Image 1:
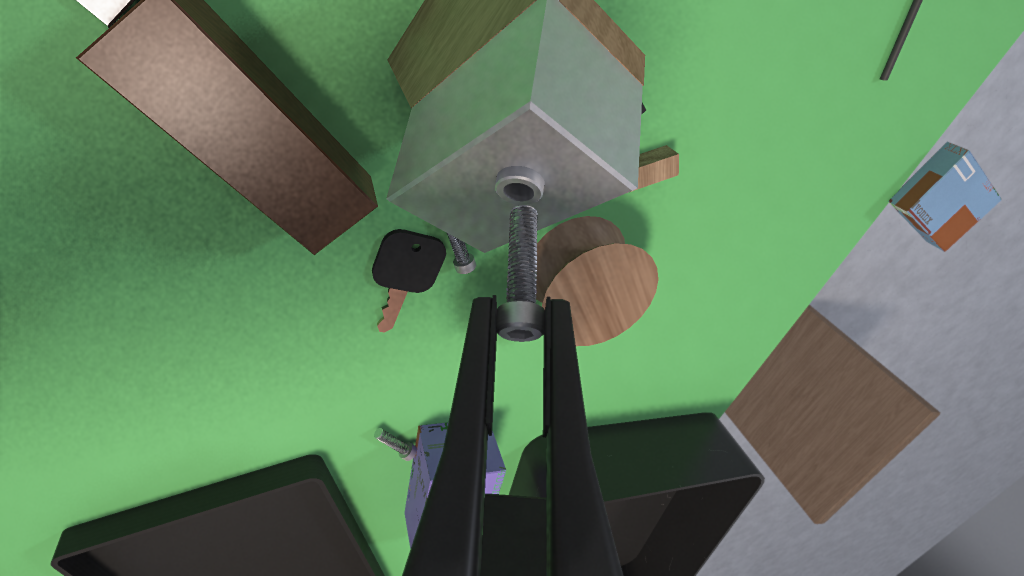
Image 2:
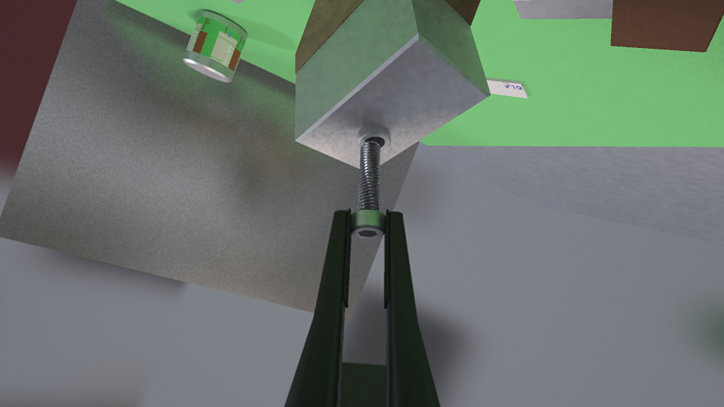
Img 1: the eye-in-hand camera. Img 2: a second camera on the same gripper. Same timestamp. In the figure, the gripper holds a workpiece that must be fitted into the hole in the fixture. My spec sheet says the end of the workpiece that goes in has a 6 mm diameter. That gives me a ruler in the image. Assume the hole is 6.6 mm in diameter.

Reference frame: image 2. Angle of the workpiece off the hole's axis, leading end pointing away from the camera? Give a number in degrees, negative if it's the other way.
-0.9
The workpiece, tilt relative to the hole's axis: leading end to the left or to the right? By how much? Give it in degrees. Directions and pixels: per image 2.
6.1 degrees right
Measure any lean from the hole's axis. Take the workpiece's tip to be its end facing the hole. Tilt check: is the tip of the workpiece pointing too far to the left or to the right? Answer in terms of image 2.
right
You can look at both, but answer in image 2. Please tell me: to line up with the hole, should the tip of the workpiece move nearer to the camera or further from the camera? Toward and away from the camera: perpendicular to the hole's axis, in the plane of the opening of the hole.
Further
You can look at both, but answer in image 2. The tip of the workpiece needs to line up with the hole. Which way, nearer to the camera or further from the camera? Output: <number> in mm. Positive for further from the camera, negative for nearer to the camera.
2.8
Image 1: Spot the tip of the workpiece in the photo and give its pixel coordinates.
(523, 212)
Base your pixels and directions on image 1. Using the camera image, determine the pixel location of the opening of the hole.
(518, 192)
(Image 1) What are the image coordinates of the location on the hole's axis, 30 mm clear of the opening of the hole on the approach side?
(497, 325)
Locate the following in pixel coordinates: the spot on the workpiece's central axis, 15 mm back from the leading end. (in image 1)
(522, 275)
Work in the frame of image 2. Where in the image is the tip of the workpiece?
(370, 146)
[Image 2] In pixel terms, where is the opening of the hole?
(374, 143)
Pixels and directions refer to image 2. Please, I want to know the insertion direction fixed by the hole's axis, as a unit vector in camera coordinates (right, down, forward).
[-0.07, -0.89, 0.46]
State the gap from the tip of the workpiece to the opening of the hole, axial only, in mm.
3.1
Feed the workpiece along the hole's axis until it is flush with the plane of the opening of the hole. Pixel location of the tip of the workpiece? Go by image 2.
(369, 138)
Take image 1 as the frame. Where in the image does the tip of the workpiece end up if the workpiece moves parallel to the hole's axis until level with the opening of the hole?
(525, 200)
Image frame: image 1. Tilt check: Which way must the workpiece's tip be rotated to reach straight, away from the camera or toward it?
The tip must be rotated 1.8° toward the camera.
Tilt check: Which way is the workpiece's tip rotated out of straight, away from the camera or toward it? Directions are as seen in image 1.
The tip is rotated 1.8° away from the camera.
